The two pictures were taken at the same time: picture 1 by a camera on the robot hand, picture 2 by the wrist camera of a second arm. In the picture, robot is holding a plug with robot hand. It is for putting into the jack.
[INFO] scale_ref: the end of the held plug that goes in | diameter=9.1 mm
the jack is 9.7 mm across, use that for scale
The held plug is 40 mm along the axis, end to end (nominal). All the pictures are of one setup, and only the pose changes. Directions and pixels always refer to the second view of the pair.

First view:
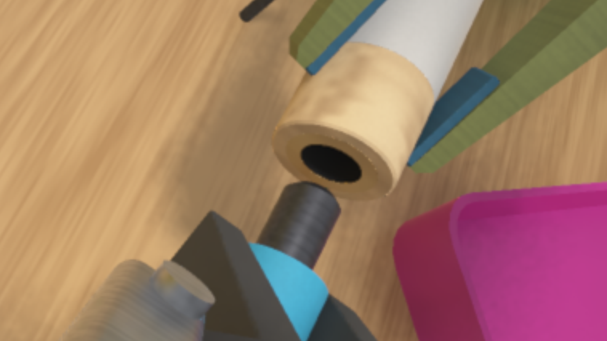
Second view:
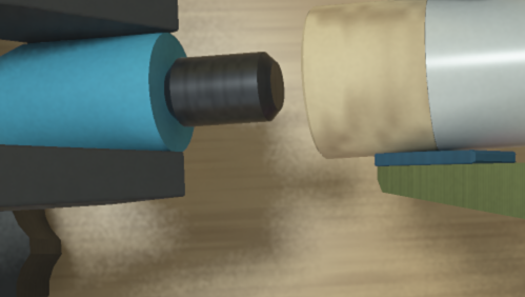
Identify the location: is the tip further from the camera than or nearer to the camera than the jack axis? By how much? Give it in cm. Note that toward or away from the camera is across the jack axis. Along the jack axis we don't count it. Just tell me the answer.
0.00 cm
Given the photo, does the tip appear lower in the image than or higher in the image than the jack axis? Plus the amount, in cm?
0.01 cm higher
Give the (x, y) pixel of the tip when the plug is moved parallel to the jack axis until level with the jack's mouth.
(320, 82)
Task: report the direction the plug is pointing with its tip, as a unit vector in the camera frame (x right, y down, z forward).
[0.99, -0.06, -0.11]

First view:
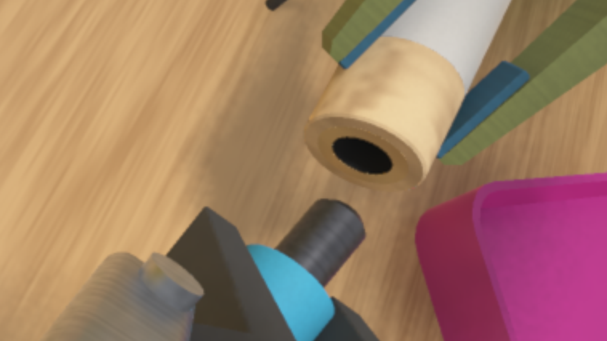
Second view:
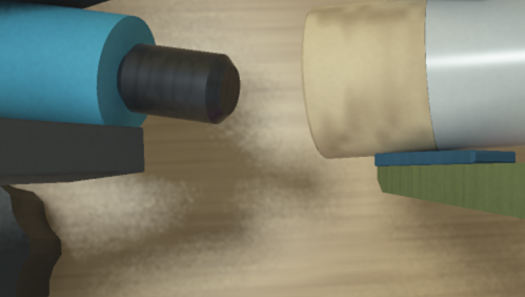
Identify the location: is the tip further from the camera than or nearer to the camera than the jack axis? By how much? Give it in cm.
0.25 cm nearer
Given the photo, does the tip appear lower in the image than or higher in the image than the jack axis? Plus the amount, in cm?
0.01 cm lower
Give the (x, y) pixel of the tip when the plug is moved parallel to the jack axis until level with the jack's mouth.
(315, 84)
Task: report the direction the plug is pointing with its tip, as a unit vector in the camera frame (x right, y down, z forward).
[0.98, 0.15, -0.17]

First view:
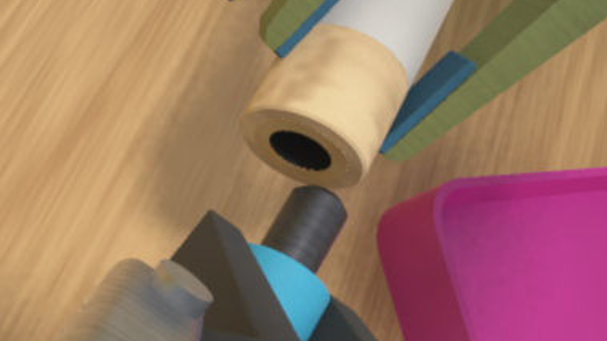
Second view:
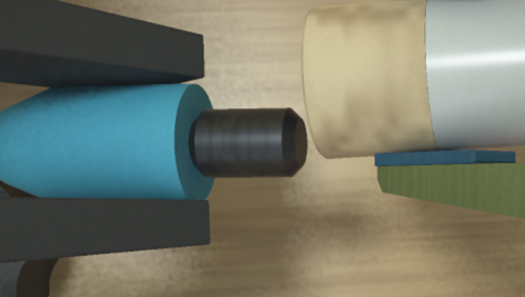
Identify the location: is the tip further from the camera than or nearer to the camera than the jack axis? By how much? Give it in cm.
0.03 cm further
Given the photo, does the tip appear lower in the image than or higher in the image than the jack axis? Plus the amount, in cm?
0.74 cm lower
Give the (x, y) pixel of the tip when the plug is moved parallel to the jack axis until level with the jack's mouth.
(324, 140)
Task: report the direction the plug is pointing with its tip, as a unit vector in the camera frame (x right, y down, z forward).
[0.99, -0.01, -0.11]
